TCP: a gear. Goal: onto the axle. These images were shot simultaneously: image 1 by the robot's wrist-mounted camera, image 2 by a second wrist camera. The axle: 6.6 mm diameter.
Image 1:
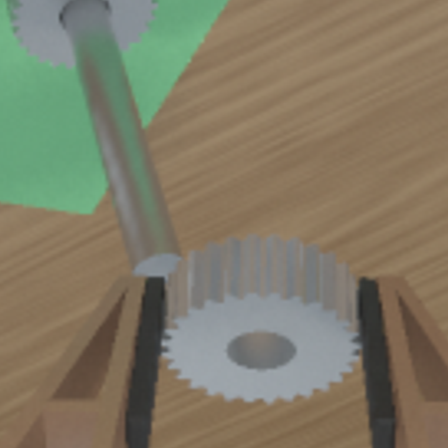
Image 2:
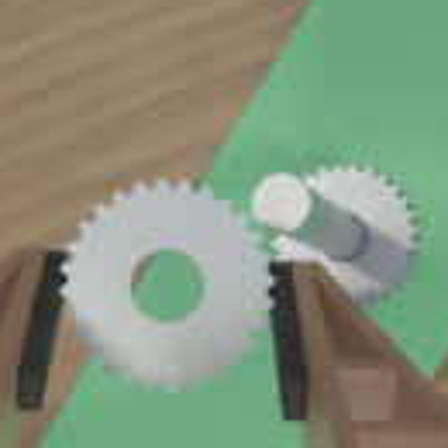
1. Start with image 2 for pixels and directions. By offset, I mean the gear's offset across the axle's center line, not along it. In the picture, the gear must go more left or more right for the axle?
More right

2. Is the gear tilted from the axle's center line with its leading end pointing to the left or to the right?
Left

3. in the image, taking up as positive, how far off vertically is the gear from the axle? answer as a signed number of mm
-10 mm
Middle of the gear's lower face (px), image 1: (261, 293)
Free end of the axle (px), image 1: (159, 271)
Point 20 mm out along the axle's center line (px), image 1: (199, 409)
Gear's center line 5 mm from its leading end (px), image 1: (261, 331)
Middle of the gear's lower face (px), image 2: (167, 287)
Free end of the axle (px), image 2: (280, 202)
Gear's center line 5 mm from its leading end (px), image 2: (167, 286)
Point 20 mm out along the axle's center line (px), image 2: (241, 181)
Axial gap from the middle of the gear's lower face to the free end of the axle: 14 mm
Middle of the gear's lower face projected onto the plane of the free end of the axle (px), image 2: (199, 293)
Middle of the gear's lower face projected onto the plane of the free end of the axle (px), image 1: (229, 200)

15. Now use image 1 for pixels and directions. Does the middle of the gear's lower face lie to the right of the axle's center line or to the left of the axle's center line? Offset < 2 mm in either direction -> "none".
Right

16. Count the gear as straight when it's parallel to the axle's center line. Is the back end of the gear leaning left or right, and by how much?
Left, 16°
